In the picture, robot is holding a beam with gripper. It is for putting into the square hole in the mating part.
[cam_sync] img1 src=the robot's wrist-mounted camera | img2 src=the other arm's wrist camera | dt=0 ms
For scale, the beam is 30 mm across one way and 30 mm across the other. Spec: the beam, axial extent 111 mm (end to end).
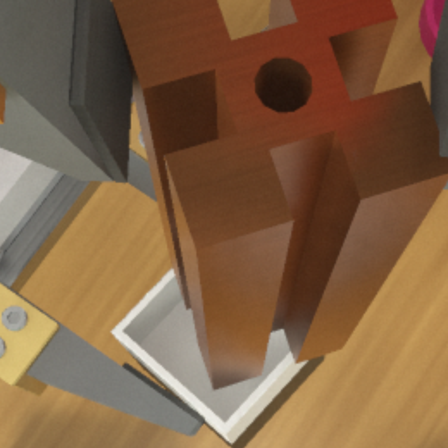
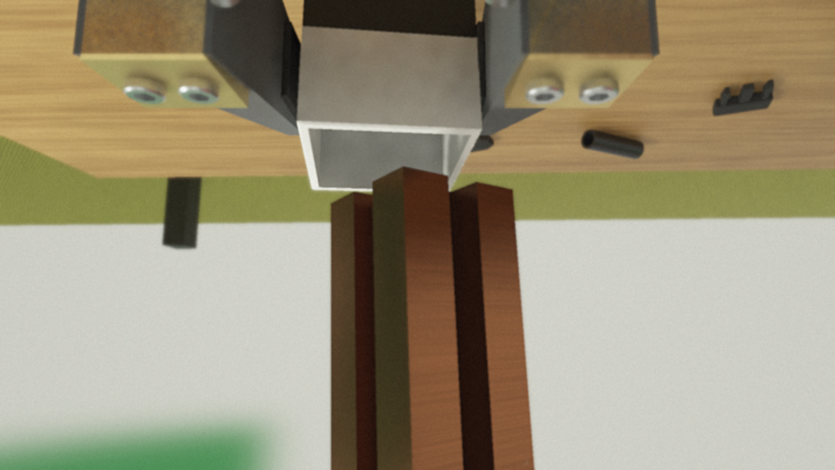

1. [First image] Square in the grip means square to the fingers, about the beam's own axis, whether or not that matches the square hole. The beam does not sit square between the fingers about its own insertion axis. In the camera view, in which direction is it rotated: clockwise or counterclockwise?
Counterclockwise

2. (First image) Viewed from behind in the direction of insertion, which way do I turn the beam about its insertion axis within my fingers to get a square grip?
Clockwise

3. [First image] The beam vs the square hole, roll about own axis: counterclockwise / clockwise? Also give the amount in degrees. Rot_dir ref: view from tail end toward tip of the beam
clockwise, 29 deg

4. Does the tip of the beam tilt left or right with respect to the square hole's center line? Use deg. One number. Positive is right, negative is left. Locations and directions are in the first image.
-4

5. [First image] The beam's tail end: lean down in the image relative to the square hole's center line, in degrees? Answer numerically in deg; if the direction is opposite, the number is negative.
1

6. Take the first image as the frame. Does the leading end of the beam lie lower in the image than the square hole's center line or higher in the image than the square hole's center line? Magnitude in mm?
higher, 3.2 mm

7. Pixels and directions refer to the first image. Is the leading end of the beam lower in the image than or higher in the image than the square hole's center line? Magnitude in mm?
higher, 3.2 mm
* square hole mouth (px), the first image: [220, 325]
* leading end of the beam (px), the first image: [256, 306]
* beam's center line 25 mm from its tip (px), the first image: [260, 278]
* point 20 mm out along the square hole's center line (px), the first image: [213, 304]
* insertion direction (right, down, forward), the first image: [-0.03, 0.15, 0.99]
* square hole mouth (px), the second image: [385, 164]
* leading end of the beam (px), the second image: [419, 196]
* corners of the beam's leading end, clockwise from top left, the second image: [330, 203], [402, 166], [512, 189], [430, 217]
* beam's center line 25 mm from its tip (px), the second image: [423, 305]
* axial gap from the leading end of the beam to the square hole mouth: 5.8 mm
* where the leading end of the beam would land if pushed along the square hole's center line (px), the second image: [418, 172]
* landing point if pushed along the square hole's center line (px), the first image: [258, 312]

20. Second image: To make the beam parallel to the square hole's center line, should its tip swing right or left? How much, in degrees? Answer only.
right, 1 deg
